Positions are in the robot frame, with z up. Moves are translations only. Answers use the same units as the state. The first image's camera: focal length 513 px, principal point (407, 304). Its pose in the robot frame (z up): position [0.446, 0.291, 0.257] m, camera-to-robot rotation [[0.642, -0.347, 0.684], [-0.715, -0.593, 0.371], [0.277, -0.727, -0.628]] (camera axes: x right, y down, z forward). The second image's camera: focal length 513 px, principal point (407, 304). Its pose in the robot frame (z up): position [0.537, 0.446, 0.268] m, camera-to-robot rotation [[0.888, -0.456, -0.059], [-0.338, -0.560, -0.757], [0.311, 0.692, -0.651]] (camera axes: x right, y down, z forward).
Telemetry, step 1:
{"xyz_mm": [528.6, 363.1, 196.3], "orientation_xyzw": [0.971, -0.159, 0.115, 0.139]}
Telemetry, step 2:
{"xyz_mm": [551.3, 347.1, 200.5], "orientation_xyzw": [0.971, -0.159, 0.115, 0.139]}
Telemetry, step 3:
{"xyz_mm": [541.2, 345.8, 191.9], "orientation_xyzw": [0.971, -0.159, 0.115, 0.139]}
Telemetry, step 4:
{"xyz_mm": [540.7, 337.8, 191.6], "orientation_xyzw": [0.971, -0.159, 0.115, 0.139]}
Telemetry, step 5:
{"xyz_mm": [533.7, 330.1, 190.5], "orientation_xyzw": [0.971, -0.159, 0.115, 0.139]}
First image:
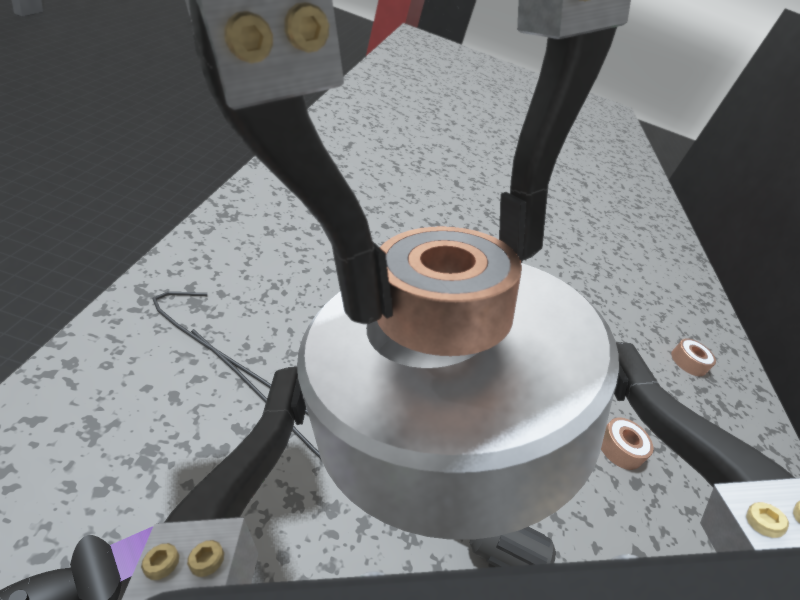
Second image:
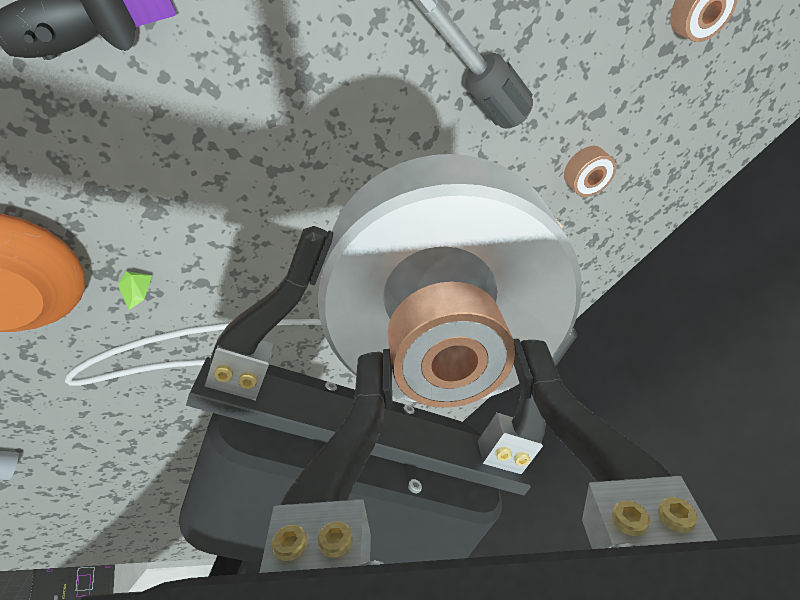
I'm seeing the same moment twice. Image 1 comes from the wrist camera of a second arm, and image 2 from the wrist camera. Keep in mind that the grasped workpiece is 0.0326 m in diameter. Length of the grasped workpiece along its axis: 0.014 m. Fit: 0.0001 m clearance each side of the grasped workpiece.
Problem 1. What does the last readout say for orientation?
[0.971, -0.159, 0.115, 0.139]
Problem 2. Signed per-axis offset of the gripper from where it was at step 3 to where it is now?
[-7.5, -15.7, -1.4]
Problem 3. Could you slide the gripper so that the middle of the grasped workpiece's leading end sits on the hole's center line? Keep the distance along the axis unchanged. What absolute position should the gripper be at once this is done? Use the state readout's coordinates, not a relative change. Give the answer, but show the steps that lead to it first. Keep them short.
Now at [533.7, 330.1, 190.5]
Move by [1.8, 5.9, -1.6]
x: 533.7 + 1.8 = 535.5
y: 330.1 + 5.9 = 336.0
z: 190.5 - 1.6 = 188.9
Answer: [535.5, 336.0, 188.9]
